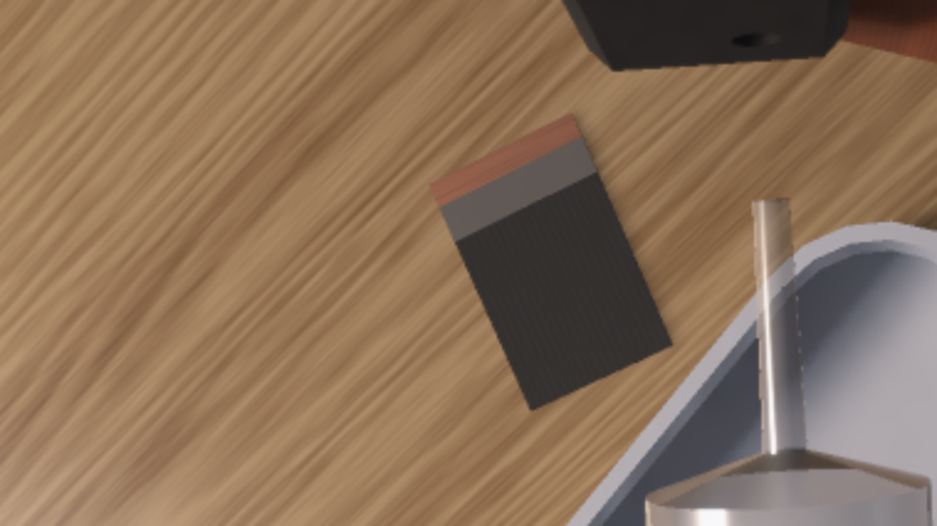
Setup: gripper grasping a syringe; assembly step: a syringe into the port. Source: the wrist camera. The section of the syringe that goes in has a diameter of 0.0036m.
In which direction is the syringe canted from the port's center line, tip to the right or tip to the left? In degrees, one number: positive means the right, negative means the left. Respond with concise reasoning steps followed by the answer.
Tip at x=771, y=200
20 mm back along its center line: x=785, y=458
If it were straight, that would be at x=782, y=460
The difference has a component of 3.3 px to the right
At about 12.52 px/mm, that's 3.3 / 12.52 = 0.3 mm
Its rear end leans asin(0.3 / 20) = 1° that way, so its tip points to the left
Answer: -1
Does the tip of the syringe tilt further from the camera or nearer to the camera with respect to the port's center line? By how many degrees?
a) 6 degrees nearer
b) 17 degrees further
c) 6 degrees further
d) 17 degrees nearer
a
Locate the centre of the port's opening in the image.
x=756, y=40
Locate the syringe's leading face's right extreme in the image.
x=789, y=199
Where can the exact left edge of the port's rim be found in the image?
x=730, y=41
